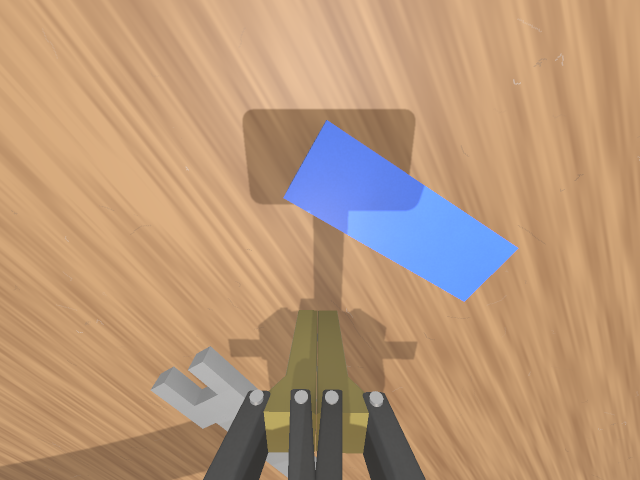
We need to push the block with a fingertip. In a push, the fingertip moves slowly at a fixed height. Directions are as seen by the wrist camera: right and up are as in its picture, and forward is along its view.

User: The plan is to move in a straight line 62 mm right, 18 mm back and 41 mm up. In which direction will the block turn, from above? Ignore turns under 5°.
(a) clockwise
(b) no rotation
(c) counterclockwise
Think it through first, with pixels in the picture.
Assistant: The push goes from (317, 327) to (452, 252).
In the picture, it goes mostly right.
The center of mass is at (398, 215).
The push's line passes below the center of mass.
Pushing right, below the center of mass, turns it counterclockwise.
Answer: c
